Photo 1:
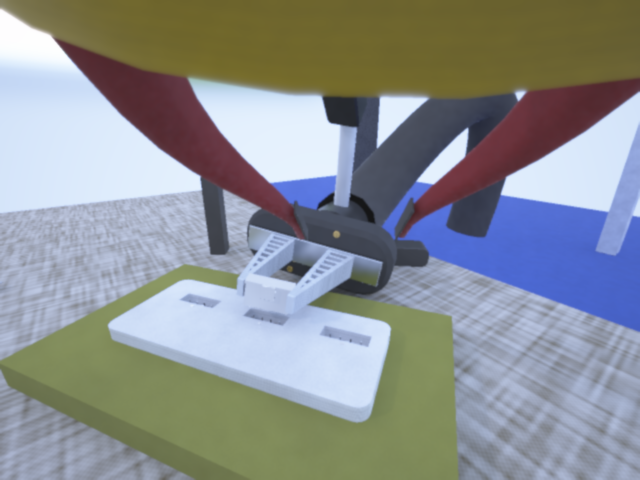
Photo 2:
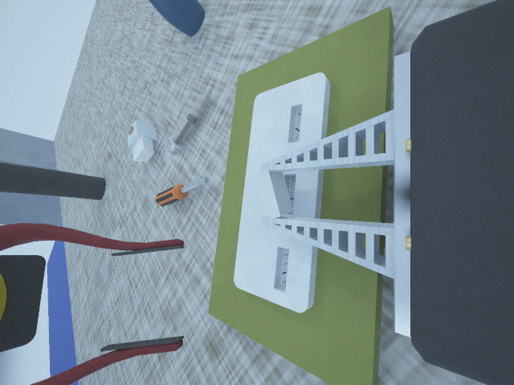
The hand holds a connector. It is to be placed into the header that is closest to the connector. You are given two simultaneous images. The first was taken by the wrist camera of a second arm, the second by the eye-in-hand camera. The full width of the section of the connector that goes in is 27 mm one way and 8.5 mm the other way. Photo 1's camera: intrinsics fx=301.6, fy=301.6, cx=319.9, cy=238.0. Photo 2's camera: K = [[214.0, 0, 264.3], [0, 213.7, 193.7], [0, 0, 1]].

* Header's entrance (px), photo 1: (266, 316)
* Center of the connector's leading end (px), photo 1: (267, 306)
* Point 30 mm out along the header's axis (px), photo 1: (263, 272)
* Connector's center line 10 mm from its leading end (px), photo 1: (269, 292)
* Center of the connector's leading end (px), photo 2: (282, 193)
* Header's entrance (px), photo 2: (288, 193)
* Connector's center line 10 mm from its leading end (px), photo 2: (274, 194)
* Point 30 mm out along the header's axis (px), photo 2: (261, 185)
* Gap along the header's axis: 0.007 m
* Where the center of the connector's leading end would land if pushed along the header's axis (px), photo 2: (288, 194)
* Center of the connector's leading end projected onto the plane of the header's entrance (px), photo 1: (267, 316)

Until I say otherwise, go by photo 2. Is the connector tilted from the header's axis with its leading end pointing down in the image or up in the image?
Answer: Up

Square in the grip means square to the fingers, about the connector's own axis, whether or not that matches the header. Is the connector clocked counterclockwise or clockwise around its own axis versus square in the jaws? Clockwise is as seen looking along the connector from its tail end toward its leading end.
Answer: Counterclockwise

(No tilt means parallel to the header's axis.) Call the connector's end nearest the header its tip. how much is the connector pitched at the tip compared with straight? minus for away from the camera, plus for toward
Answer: -5.1°

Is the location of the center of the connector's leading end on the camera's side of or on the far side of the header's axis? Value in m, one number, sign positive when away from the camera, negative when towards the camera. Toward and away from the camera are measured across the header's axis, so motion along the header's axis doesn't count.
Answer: -0.001

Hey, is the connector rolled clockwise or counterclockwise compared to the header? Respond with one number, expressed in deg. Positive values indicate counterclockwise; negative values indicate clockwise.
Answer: +16.5

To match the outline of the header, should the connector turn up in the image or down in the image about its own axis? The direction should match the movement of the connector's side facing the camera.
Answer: Down

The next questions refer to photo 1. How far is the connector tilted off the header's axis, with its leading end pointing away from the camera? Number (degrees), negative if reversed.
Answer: +4.1

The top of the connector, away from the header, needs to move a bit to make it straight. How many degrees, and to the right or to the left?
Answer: 11.1° to the left

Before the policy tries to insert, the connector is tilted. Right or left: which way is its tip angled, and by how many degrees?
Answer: Left, 11.1 degrees
